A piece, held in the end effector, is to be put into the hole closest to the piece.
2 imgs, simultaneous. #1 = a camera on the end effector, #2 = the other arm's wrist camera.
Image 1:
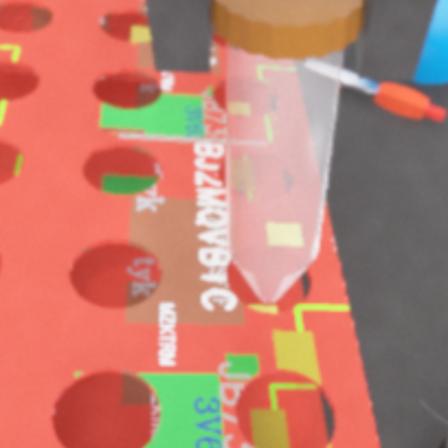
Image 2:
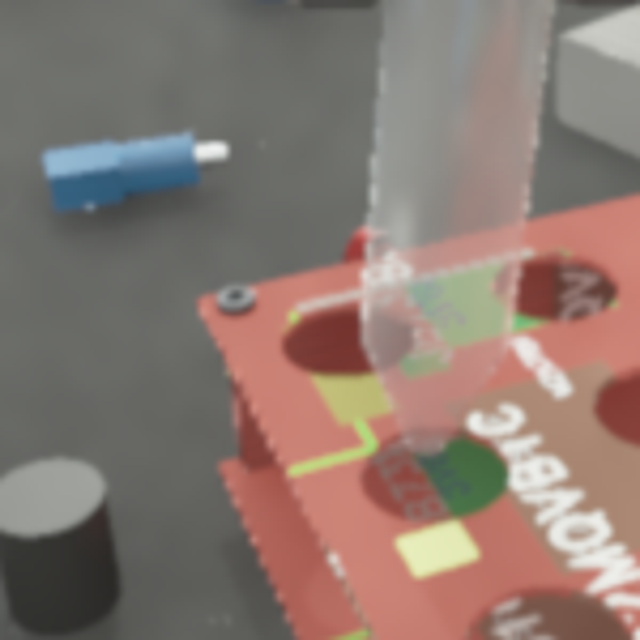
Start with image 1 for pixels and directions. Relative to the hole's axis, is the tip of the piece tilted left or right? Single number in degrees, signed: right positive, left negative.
+7
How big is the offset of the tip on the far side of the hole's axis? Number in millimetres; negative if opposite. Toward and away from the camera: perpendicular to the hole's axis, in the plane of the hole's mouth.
-5.9
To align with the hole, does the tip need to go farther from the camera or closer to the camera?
farther
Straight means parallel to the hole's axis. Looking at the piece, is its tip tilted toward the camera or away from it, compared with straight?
away
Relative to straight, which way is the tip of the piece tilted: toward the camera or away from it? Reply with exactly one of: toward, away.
away
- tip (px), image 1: [268, 294]
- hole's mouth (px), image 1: [268, 277]
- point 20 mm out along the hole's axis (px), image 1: [282, 221]
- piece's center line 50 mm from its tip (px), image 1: [279, 133]
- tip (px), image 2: [424, 444]
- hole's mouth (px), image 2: [435, 472]
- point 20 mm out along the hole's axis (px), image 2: [430, 358]
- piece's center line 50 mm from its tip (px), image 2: [455, 134]
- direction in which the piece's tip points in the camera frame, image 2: [-0.10, 0.87, 0.48]
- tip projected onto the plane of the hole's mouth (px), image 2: [424, 448]
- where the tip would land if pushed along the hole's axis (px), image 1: [268, 295]
